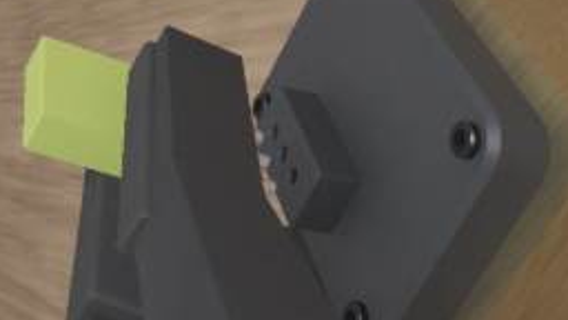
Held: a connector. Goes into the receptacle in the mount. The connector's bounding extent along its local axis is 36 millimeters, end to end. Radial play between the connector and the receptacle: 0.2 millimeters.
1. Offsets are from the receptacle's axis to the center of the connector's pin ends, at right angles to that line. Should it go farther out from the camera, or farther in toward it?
Farther out from the camera, 22.6 mm.

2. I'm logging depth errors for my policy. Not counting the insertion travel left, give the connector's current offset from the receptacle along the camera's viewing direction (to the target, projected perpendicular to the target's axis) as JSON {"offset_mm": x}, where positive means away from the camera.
{"offset_mm": -22.6}

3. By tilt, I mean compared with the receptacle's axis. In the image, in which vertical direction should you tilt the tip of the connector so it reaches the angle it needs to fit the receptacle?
Up

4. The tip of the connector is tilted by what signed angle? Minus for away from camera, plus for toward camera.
+3.3°

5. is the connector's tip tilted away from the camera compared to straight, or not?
no

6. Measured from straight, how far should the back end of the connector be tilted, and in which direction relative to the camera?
3.3°, toward the camera

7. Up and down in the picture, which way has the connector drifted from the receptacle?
Down
